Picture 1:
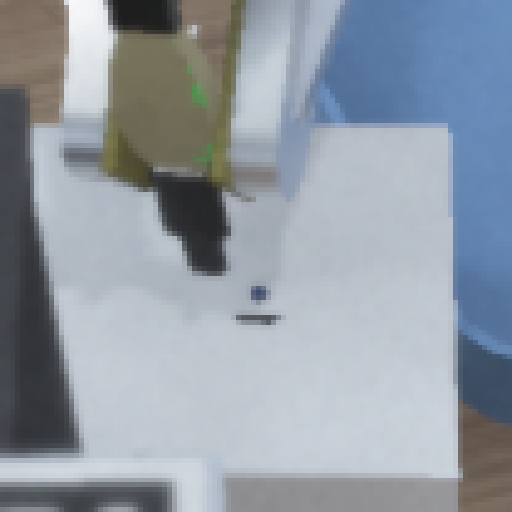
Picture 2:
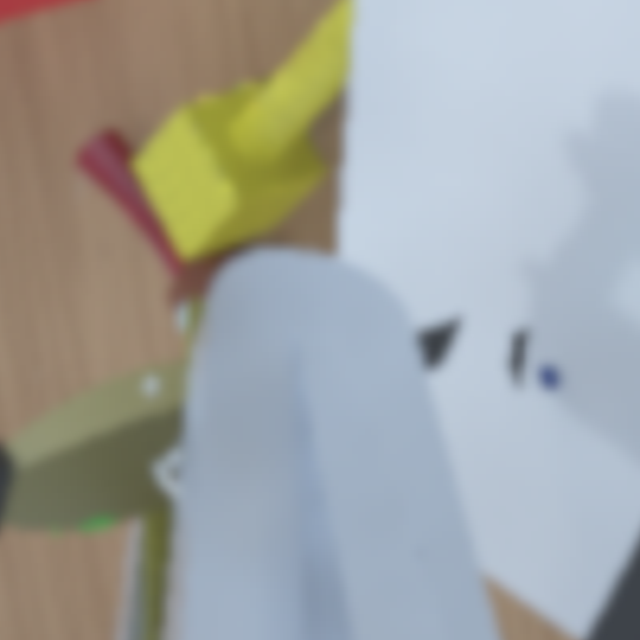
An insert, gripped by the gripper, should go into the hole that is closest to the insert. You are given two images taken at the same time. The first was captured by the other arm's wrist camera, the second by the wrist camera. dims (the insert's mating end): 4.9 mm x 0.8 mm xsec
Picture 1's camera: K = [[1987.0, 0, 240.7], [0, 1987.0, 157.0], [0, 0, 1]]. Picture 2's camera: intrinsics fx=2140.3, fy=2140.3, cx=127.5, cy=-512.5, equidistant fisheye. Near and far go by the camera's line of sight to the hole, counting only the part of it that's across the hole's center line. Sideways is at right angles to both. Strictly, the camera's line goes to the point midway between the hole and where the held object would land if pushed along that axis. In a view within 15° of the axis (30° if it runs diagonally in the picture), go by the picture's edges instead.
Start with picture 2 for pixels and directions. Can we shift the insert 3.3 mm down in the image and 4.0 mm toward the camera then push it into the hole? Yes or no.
No. That move goes the wrong way. Tilt the insert's rear end 3.7° down in the image and 3.7° away from the camera, pivoting on its tip. Twist it 12.3° counterclockwise, as seen from its rear end. Shift the insert 3.3 mm down in the image and 4.0 mm away from the camera. Then slide it straight in.
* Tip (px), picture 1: [207, 271]
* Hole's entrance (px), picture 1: [257, 318]
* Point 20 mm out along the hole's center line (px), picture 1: [247, 198]
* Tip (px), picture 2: [450, 337]
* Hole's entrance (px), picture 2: [517, 355]
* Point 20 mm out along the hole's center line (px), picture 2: [305, 456]
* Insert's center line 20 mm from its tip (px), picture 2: [223, 417]
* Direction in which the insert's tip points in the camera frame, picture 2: [0.81, -0.02, 0.58]
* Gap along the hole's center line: 7.7 mm
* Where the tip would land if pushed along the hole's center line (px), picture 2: [528, 300]
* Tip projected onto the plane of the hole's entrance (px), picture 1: [212, 315]

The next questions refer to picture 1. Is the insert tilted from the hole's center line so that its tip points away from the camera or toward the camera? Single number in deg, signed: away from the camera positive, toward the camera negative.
-0.6

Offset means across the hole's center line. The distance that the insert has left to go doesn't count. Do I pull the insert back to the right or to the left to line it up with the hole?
right
